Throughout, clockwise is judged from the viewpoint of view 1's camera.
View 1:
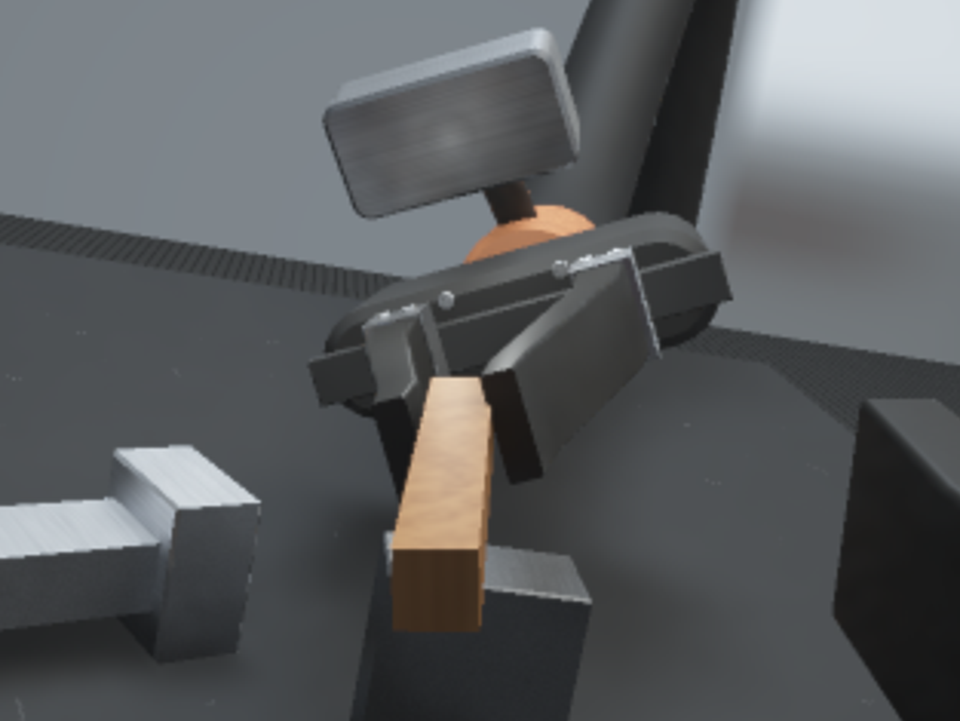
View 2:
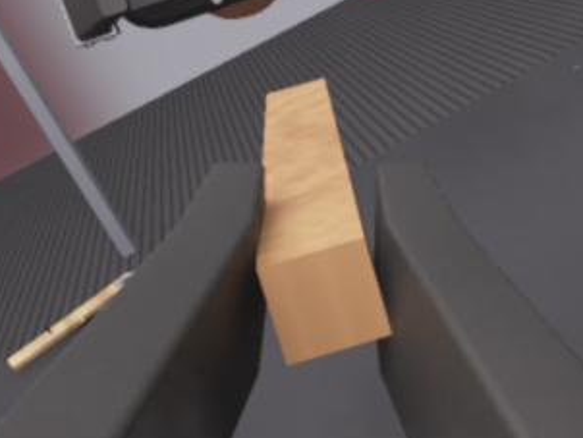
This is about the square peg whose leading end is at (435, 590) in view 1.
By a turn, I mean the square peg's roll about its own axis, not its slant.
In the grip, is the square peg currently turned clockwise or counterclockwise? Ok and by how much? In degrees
16° clockwise
